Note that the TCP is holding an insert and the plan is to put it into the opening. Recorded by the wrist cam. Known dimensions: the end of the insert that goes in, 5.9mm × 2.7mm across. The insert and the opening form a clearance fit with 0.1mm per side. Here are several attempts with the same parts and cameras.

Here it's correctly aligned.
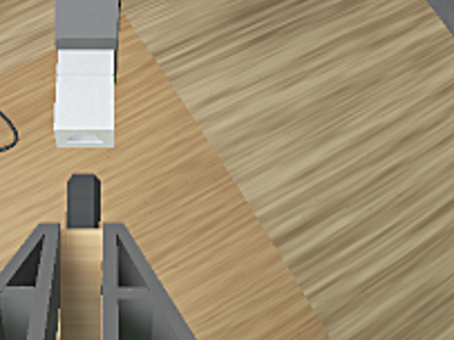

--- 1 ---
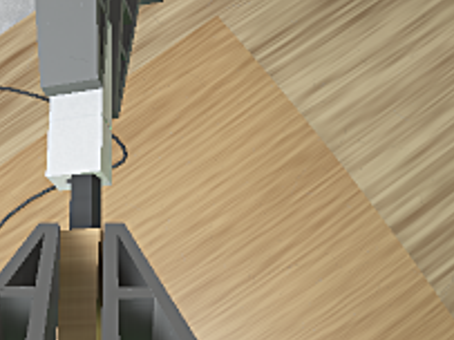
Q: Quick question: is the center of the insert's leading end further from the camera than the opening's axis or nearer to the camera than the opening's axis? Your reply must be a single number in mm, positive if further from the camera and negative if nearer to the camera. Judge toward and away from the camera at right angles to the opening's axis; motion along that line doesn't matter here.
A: -6.6
